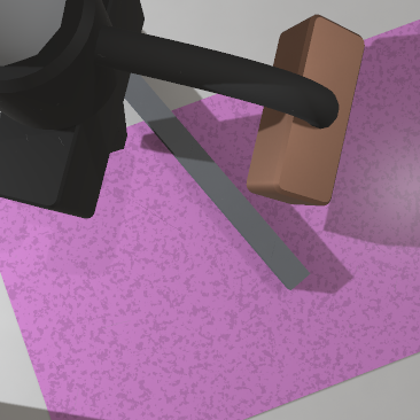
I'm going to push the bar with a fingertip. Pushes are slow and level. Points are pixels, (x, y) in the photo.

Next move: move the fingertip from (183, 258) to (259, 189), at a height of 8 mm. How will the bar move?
It slides, and turns counterclockwise by about 20° (seen from above).
